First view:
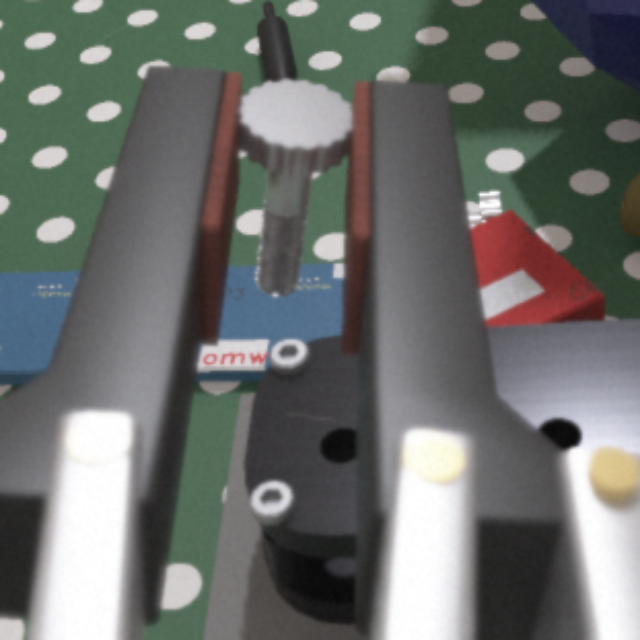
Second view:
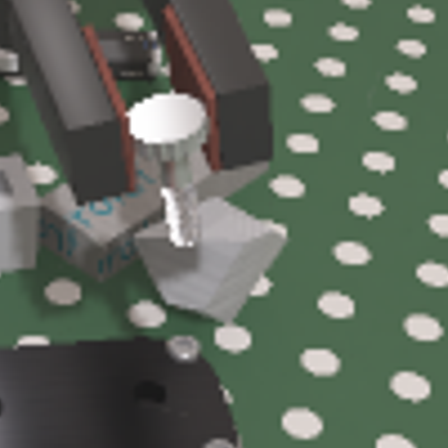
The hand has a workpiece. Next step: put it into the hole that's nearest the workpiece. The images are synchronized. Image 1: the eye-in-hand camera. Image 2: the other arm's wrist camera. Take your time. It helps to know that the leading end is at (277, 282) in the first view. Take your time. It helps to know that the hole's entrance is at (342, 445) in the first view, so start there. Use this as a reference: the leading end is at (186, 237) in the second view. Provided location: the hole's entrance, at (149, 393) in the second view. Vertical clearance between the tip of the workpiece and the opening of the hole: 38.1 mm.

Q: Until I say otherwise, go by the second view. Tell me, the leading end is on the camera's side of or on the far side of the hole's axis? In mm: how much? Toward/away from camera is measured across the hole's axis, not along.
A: far side, 4.5 mm
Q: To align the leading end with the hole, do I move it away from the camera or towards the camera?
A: towards
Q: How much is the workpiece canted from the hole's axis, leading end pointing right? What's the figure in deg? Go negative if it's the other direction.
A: 13.1
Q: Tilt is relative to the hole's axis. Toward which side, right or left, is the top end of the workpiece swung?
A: left
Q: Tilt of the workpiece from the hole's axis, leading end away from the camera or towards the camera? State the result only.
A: away
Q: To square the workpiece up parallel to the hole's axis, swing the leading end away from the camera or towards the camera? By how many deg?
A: towards, 4.1 degrees
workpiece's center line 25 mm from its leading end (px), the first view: (294, 137)
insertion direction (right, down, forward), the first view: [0.11, 0.80, 0.59]
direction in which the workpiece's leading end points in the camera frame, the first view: [-0.13, 0.79, 0.60]
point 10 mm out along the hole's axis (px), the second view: (154, 358)
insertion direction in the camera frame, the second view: [-0.05, 0.77, 0.63]
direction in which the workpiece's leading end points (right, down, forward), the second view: [0.18, 0.74, 0.65]
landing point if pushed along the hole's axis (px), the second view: (165, 379)
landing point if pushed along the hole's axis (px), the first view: (314, 463)
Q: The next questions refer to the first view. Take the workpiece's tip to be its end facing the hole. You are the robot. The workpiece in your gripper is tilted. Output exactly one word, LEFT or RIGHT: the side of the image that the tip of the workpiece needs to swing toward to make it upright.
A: RIGHT
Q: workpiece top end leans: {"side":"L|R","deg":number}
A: {"side":"R","deg":13.4}
